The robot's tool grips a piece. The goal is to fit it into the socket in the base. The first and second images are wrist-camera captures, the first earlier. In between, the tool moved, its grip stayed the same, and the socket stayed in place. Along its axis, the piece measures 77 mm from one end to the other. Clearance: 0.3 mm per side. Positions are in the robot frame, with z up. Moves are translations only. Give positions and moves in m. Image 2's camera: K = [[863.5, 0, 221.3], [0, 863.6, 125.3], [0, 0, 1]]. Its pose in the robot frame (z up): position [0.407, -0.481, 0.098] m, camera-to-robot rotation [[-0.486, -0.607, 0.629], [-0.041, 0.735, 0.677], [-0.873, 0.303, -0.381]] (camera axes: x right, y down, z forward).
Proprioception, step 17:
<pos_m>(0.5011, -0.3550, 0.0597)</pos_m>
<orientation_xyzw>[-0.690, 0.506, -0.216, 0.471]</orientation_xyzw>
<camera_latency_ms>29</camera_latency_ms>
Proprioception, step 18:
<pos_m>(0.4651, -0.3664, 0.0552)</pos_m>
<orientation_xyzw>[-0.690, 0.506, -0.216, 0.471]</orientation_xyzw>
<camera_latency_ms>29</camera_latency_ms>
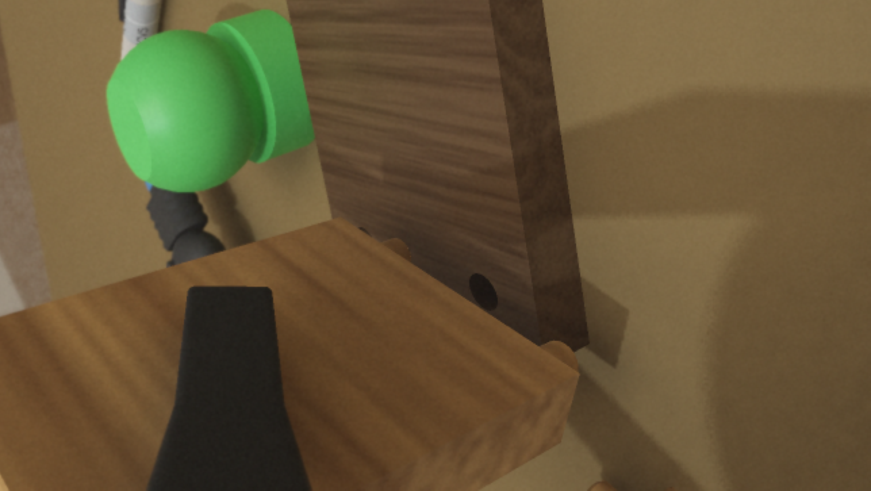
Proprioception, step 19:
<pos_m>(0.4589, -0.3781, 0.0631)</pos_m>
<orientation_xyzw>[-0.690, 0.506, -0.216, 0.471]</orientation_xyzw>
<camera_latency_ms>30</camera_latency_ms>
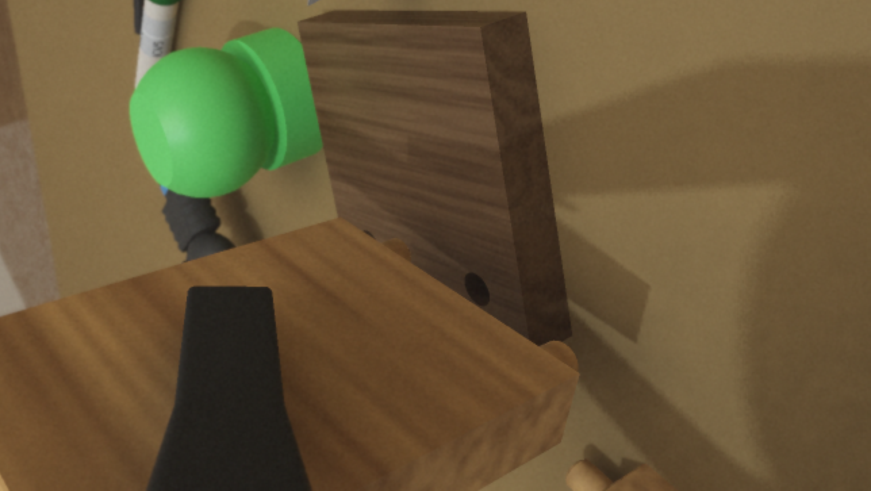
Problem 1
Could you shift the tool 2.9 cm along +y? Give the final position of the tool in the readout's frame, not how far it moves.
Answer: (0.4589, -0.3491, 0.0631)
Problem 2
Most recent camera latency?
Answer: 30 ms
